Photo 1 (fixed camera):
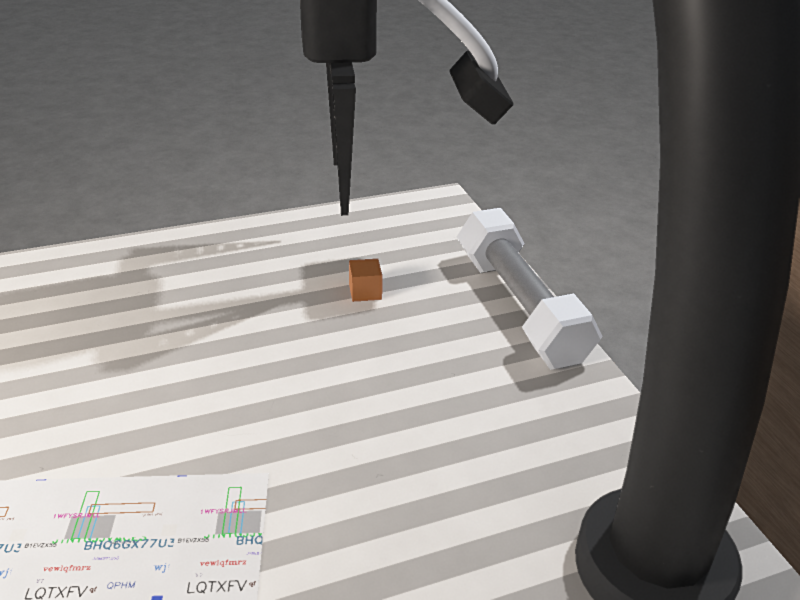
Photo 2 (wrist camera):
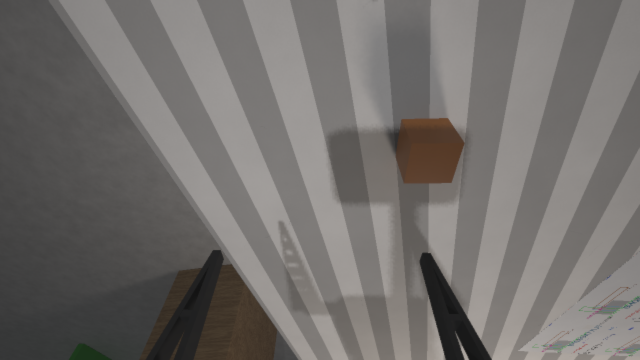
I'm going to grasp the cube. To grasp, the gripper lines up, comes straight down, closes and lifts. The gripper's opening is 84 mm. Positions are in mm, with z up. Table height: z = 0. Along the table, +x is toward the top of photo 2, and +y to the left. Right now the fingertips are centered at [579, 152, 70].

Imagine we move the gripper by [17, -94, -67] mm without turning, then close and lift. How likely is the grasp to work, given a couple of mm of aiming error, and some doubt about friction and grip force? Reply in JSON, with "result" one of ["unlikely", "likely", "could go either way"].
{"result": "unlikely"}
